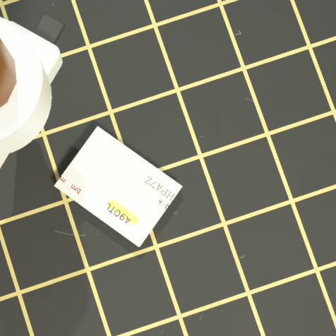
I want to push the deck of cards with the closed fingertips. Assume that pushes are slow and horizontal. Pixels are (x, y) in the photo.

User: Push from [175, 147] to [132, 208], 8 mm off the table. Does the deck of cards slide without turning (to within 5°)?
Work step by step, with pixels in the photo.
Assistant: In the photo, it goes mostly down.
The center of mass is at [118, 186].
The push's line passes right of the center of mass.
Pushing down, right of the center of mass, turns it clockwise.
Answer: No
